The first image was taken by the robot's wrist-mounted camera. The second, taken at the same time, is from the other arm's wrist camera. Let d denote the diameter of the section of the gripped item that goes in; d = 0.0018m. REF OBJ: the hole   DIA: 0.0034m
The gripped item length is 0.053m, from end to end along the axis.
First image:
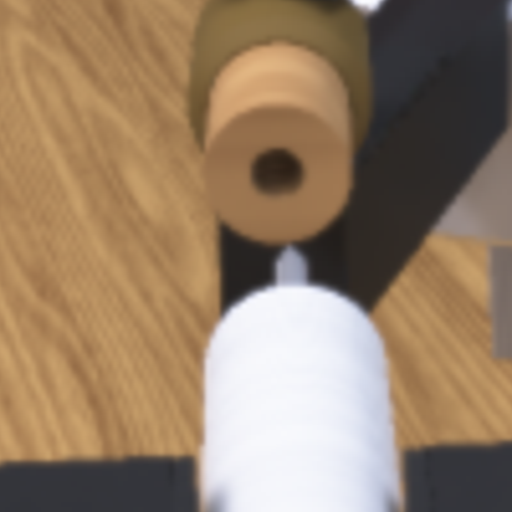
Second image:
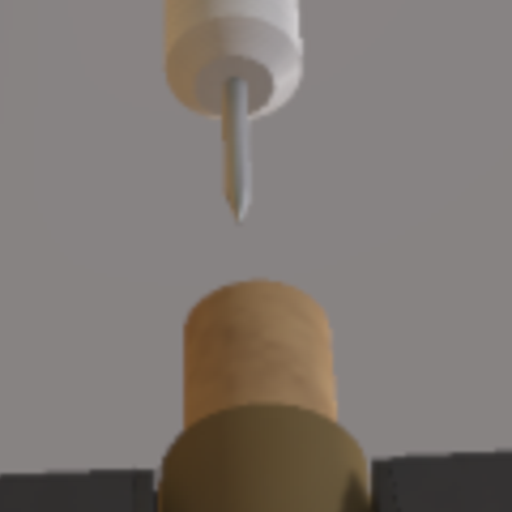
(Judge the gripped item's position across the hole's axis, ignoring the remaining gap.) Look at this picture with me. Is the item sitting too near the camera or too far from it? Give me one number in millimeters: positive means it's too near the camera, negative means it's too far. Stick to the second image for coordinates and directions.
+1 mm
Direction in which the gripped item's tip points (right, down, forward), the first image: [0.00, -0.23, 0.97]
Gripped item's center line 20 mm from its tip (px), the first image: (297, 406)
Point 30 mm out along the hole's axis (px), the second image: (241, 41)
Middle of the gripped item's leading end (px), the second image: (239, 222)
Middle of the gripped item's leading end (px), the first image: (290, 248)
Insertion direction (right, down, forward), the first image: [0.02, -0.23, 0.97]
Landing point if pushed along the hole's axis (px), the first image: (291, 184)
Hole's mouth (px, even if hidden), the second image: (256, 334)
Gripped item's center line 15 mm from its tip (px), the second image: (233, 75)
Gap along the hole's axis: 10 mm
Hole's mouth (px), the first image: (277, 174)
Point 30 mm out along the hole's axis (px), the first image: (270, 400)
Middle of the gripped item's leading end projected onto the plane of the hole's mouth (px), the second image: (244, 325)
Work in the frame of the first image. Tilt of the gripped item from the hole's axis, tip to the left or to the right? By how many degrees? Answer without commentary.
1° left
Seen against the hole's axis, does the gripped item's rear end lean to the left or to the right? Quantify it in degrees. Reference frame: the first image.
1° right
